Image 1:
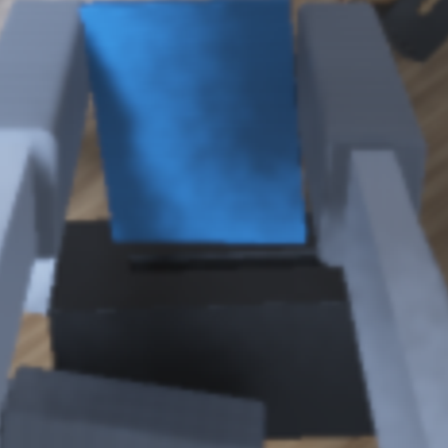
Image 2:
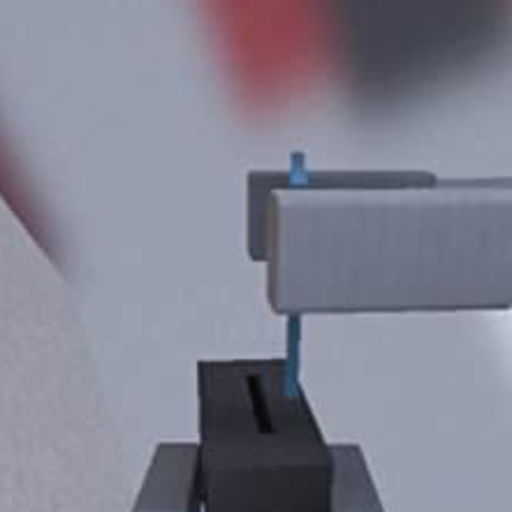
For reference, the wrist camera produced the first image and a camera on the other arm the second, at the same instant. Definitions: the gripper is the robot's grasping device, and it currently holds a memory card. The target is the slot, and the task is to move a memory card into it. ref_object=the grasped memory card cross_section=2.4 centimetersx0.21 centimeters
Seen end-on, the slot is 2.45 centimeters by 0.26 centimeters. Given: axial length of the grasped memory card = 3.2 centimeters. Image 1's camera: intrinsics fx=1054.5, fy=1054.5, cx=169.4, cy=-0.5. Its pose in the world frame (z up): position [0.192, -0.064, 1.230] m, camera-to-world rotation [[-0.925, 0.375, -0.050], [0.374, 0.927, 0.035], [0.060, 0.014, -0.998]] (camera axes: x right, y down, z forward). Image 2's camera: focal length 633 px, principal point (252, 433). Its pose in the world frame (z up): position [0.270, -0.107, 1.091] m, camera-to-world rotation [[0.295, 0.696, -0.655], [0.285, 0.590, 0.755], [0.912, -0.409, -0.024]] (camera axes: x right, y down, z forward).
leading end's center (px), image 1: (208, 238)
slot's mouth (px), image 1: (224, 260)
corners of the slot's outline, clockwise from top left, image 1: (132, 258), (315, 251), (318, 263), (131, 270)
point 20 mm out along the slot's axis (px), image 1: (221, 129)
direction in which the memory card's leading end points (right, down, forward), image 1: [0.10, 0.92, 0.37]
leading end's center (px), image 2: (291, 363)
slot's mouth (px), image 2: (258, 399)
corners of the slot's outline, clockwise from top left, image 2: (244, 373), (257, 372), (275, 432), (259, 432)
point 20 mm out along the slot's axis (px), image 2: (260, 291)
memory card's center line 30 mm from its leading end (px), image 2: (297, 180)
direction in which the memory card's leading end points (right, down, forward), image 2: [0.01, 0.84, 0.54]
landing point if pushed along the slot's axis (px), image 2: (289, 403)
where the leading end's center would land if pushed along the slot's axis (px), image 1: (210, 288)

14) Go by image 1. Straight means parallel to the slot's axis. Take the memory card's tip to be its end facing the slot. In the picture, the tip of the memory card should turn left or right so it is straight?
left

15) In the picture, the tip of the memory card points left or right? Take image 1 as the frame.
right

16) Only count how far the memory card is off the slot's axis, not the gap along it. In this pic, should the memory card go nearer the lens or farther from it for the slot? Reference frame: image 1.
Farther

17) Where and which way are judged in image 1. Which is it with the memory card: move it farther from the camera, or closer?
Move it farther from the camera, 5 mm.

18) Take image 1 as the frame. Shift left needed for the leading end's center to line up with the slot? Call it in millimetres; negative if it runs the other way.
-2

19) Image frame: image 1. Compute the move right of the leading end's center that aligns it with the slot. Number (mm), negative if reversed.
+2

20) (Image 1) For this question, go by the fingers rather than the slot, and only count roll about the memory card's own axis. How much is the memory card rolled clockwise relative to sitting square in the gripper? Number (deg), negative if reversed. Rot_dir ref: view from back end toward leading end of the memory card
+8

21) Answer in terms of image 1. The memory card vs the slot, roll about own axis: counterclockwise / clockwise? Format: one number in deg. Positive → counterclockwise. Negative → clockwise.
-10

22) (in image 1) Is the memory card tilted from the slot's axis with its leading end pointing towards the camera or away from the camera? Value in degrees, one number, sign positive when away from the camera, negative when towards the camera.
-1

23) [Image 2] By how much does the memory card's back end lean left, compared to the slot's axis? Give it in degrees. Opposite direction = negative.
+1

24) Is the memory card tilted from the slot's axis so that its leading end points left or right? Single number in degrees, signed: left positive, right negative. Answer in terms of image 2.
-1
